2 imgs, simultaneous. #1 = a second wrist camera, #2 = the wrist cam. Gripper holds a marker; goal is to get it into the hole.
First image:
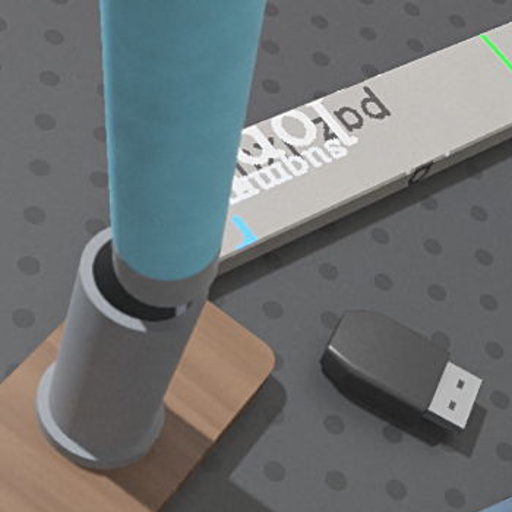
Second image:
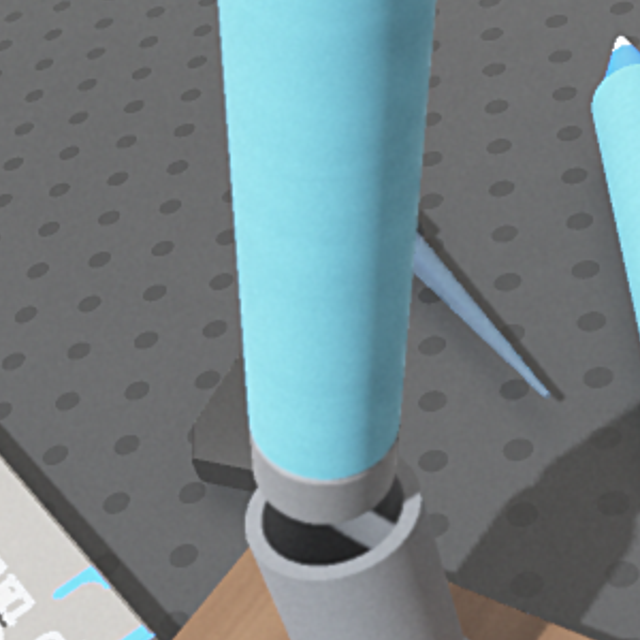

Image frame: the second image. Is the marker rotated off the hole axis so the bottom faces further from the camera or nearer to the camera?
further

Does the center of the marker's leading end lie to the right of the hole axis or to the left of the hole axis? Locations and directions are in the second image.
right

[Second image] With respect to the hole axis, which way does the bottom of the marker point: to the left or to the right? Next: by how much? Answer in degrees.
left, 10°

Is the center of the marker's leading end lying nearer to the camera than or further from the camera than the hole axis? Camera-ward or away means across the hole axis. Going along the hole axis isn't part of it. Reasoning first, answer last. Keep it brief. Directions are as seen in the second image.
The second image: bottom at [324, 466], hole at [331, 508]
The first image: bottom at [165, 260], hole at [145, 276]
Let g be the gap along the axis, d the offset away from the second image's camera, and s the offset to the right in the second image
s ≈ 0.8 mm
In the second image it looks 4.6 mm out along the axis: 0.69 g + 0.73 d = 4.6
In the first image it looks 2.1 mm across the axis (right is positive): 0.87 d + 0.49 s = 2.1
Solving: g = 4.6 mm, d = 2.0 mm
So: further

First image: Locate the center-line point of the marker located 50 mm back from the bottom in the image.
[180, 30]

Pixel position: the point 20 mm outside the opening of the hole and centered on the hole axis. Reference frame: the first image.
[177, 182]

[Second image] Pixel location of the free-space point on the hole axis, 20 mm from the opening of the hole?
[285, 380]

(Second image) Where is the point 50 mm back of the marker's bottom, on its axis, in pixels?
[326, 139]

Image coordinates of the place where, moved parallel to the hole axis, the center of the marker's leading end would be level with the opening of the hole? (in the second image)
[334, 494]

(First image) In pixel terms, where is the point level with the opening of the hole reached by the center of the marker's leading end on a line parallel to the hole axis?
[158, 279]
